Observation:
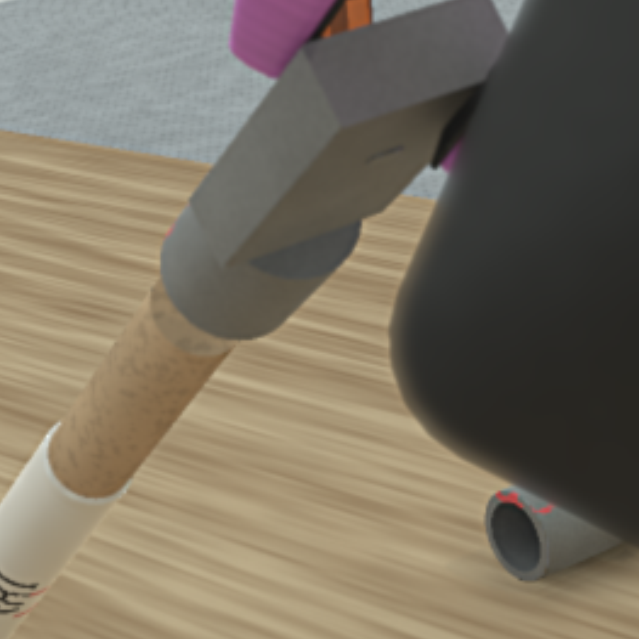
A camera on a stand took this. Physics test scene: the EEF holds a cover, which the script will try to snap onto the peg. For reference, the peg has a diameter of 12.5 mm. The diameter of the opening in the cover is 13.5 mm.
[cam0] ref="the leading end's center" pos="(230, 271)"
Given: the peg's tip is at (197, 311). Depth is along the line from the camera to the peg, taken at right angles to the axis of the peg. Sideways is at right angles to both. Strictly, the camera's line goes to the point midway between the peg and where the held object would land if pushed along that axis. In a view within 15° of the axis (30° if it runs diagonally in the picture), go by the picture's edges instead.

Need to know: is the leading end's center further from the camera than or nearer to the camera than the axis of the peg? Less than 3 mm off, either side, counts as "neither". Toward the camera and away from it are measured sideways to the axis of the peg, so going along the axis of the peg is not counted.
neither
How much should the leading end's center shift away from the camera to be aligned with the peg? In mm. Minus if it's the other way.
2.2
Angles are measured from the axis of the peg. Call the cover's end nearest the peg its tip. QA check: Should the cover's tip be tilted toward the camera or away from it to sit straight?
The tip should be tilted 9° toward the camera.
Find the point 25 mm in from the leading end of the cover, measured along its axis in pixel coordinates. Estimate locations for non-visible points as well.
(303, 186)
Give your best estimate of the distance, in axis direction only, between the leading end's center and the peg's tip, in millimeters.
13.2
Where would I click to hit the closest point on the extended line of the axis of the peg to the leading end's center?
(236, 258)
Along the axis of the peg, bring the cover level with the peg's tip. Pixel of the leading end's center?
(191, 324)
